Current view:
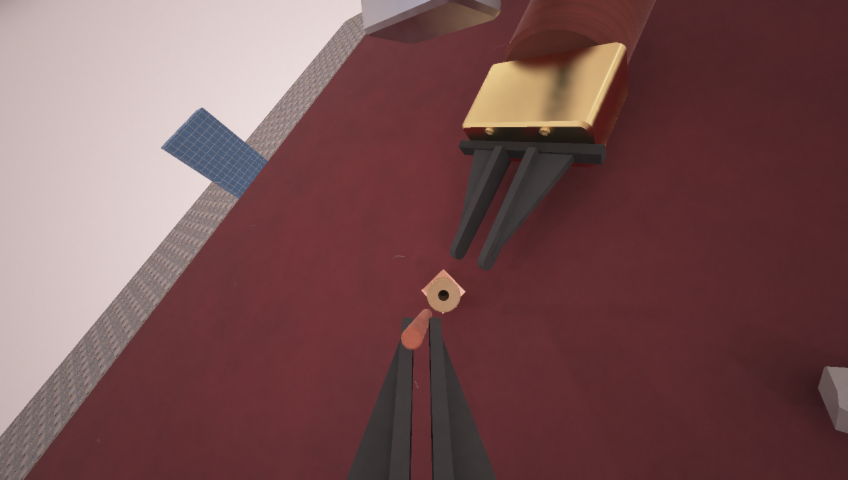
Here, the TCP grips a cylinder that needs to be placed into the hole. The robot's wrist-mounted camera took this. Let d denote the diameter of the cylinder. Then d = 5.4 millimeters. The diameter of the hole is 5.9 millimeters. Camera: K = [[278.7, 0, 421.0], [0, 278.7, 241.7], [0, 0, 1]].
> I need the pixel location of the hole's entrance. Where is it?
(443, 295)
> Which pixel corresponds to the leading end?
(426, 314)
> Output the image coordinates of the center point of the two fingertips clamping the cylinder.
(421, 321)
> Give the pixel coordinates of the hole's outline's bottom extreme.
(443, 301)
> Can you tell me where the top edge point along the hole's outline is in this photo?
(443, 289)
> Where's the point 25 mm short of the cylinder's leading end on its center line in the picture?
(422, 320)
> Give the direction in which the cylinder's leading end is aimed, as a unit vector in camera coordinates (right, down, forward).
[0.08, 0.16, 0.98]
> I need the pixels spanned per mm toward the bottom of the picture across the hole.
1.9
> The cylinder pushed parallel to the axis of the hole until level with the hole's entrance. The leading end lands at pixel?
(428, 310)
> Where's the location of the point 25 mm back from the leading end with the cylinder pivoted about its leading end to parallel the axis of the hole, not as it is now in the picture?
(423, 324)
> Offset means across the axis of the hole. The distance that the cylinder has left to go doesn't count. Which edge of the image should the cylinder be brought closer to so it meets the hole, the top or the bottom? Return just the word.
top
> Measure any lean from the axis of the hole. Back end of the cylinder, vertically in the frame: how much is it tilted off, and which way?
4°, up
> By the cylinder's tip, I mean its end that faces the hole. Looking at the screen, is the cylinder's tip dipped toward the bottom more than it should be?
Yes
